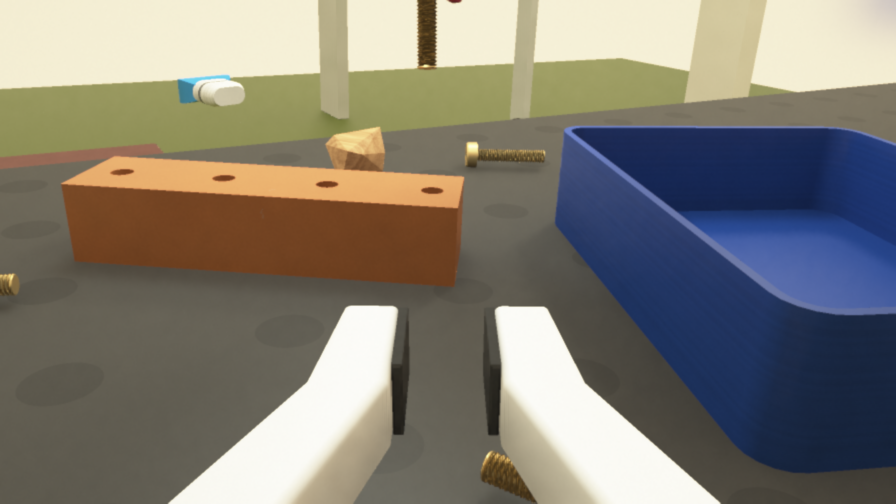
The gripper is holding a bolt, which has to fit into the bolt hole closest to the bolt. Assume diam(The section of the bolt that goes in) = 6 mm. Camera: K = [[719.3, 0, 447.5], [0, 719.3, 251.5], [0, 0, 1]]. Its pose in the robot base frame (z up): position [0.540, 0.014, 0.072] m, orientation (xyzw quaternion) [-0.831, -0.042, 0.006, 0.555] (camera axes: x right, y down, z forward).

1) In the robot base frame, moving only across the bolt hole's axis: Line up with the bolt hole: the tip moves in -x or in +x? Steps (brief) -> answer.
Move right ≈ 2.5 mm, along [1.00, 0.09, 0.00]
Move away from the camera ≈ -0.7 mm, along [-0.09, 1.00, 0.00]
x: 2.5 × 1.0 + -0.7 × -0.09 = 2.6 mm
So: +x

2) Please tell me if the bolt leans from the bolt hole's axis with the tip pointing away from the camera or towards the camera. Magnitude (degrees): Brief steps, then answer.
If it were straight, the bolt would be seen about 82° from end-on
It's seen about 97° from end-on
Its upper end leans 97 - 82 = 15° away from the camera, so its tip points towards the camera
So: Towards, 15°

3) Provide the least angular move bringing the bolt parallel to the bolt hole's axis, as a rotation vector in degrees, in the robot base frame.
[15, 3, 0]

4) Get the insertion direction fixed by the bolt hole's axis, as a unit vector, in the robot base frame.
[0.00, 0.00, -1.00]

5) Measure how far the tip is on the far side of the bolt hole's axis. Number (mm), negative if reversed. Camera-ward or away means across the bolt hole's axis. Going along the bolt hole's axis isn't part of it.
0.7

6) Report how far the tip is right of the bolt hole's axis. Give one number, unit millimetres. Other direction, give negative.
-2.5

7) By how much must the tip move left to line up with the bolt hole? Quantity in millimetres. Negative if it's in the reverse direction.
-2.5

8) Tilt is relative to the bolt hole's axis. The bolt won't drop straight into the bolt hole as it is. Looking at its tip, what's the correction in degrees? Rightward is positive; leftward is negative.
-2°

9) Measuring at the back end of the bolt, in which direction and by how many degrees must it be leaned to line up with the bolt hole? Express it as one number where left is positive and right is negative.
-2°

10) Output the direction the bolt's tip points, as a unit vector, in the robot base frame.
[0.05, -0.25, -0.97]

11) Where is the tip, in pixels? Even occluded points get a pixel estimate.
[427, 68]

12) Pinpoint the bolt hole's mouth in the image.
[432, 190]

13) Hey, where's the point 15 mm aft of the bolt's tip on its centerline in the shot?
[427, 14]

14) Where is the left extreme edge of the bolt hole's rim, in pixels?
[420, 190]

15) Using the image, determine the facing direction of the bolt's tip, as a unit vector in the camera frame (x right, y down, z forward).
[0.00, 0.99, 0.14]

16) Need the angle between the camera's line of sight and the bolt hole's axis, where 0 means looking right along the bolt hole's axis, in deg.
72°

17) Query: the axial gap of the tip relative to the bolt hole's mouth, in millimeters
36.1 mm

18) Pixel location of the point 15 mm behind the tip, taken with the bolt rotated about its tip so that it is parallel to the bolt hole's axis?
[428, 13]

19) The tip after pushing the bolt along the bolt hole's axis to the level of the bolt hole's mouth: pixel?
[423, 189]

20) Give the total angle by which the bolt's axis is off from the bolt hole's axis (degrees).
15°
